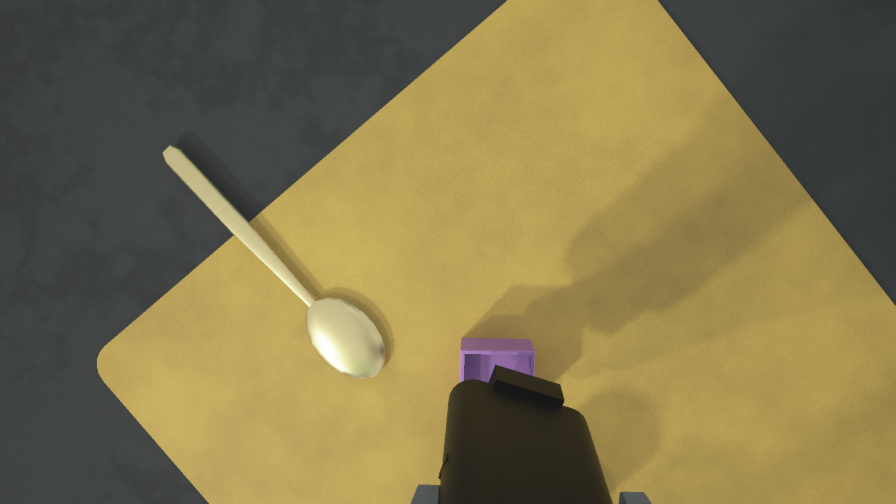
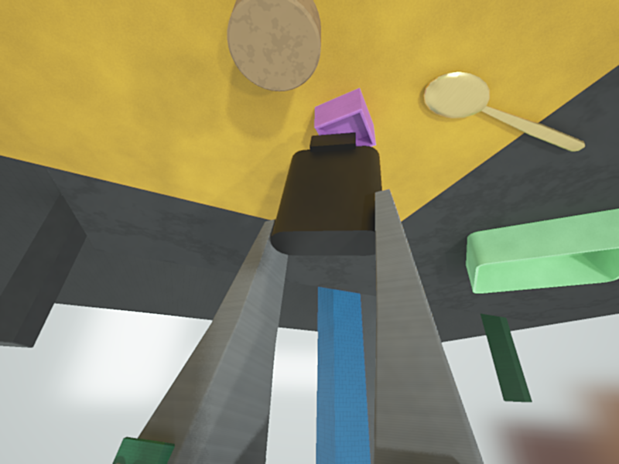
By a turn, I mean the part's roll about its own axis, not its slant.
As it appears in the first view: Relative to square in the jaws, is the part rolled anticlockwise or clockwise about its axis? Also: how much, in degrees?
Clockwise, 17°
